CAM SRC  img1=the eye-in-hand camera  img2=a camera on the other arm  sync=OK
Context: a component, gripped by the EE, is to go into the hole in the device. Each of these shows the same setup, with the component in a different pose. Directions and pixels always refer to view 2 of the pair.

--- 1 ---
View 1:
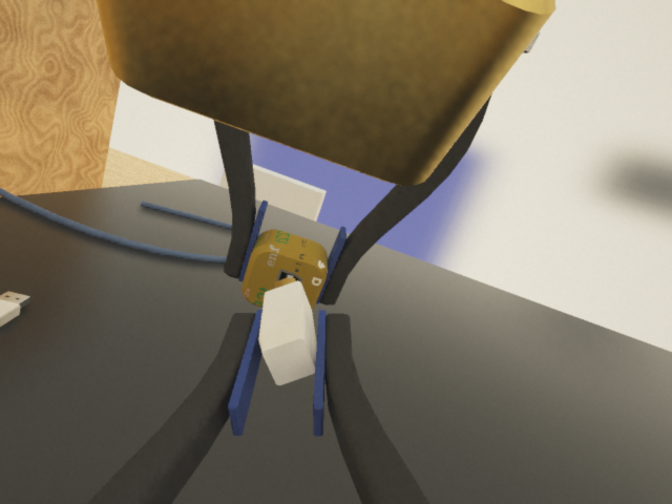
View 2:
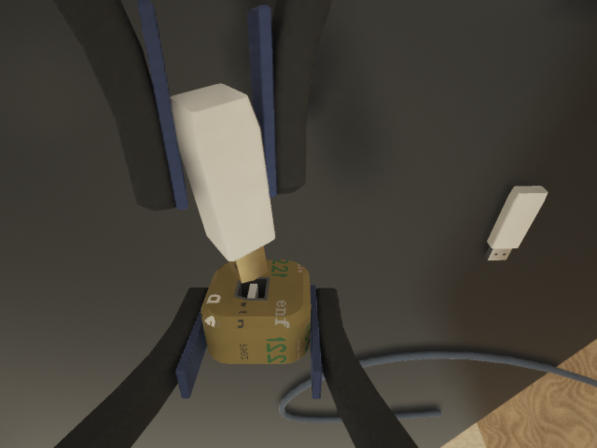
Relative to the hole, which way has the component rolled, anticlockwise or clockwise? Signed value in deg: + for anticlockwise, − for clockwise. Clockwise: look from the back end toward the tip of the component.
37
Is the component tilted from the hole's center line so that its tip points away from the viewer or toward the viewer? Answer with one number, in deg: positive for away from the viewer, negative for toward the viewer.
10
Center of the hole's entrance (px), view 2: (252, 288)
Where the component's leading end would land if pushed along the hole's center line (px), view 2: (251, 298)

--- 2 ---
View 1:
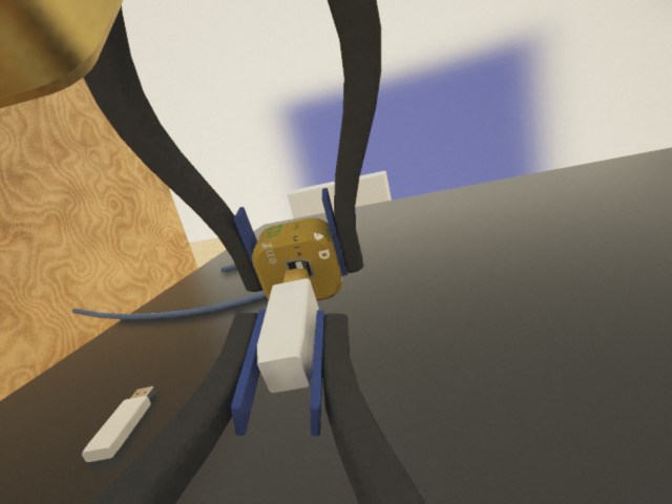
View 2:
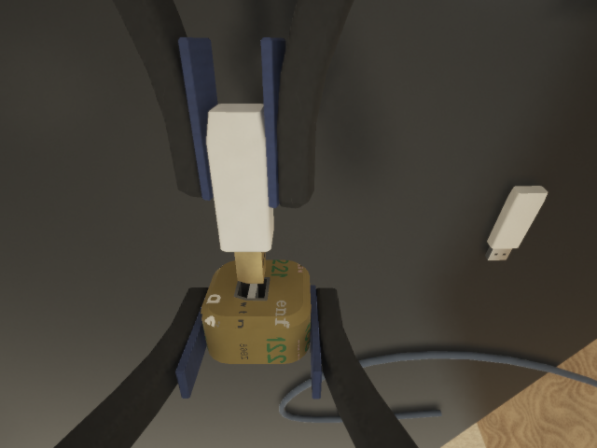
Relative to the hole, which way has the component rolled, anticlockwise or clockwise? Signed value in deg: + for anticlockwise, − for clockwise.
0
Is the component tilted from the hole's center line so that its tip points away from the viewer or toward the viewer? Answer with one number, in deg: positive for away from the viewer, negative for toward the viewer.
0
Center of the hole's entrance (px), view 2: (252, 288)
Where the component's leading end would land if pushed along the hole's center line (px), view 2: (253, 288)

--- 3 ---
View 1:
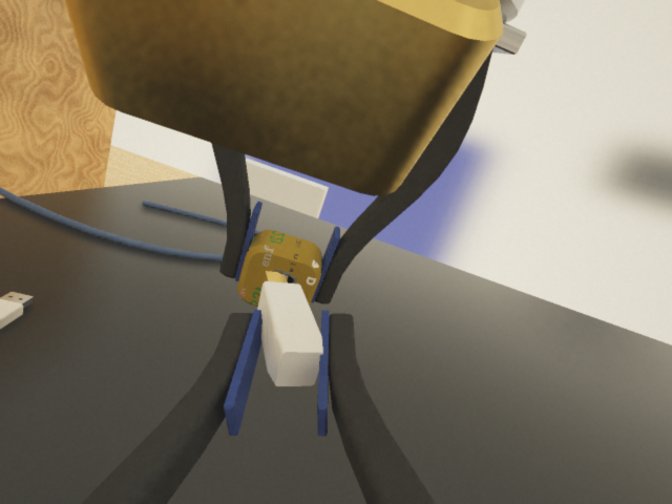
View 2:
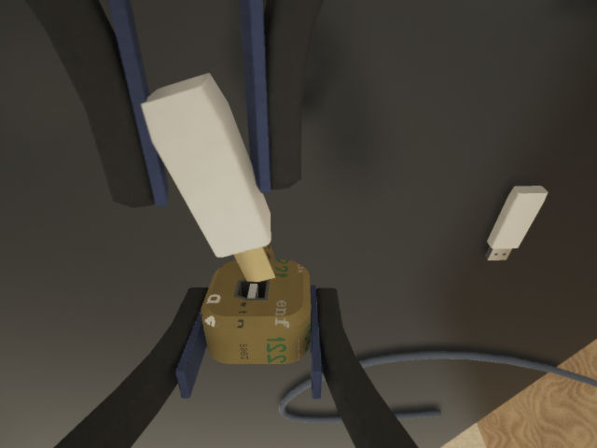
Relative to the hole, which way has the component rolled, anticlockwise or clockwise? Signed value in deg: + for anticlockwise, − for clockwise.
4
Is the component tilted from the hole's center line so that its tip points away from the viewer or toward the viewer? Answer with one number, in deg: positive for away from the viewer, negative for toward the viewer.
5
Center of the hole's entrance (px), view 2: (252, 288)
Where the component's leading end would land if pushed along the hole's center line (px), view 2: (264, 306)
